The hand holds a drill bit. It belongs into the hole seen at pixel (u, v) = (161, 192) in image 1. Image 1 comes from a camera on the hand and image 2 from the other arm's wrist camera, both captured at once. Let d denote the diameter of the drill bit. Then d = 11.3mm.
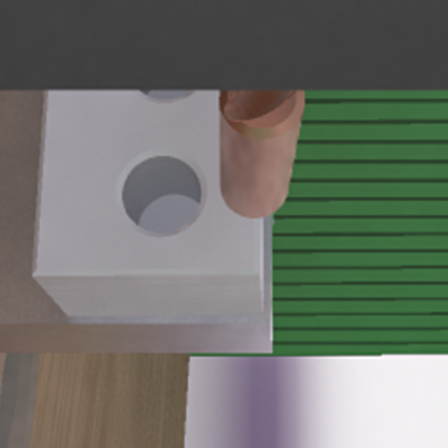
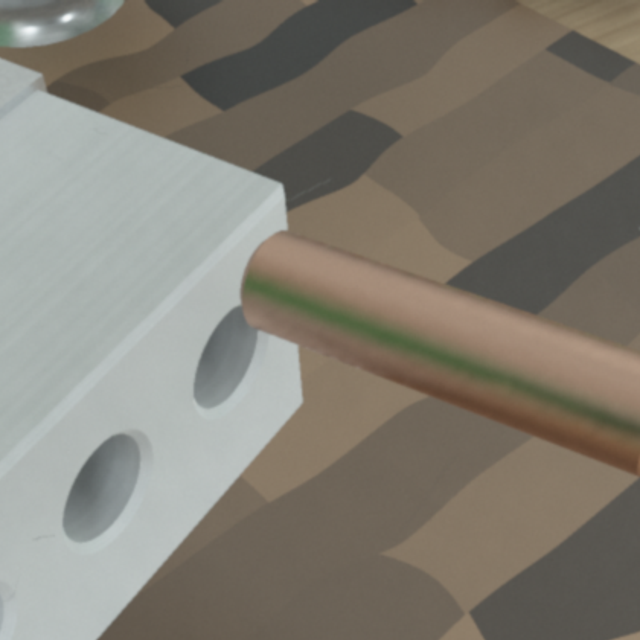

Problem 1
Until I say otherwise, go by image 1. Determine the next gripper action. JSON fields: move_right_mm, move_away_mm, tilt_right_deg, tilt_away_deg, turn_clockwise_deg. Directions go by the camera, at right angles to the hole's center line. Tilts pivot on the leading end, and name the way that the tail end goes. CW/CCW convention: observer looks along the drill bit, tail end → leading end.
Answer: {"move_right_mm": -15.3, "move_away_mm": 4.1, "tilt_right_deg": -2, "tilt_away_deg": 2, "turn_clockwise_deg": 0}
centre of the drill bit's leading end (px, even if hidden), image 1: x=254, y=186
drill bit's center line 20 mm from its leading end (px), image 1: x=257, y=153
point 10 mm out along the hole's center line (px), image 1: x=155, y=175
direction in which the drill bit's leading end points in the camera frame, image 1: [-0.05, 0.34, 0.94]
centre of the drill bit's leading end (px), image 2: x=263, y=276
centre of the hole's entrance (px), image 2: x=232, y=360
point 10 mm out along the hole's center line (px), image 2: x=300, y=392
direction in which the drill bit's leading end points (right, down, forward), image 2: [-0.83, -0.36, 0.42]
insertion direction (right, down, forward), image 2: [-0.82, -0.41, 0.40]
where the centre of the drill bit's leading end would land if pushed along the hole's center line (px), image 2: x=221, y=259
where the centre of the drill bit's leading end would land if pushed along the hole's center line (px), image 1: x=254, y=195
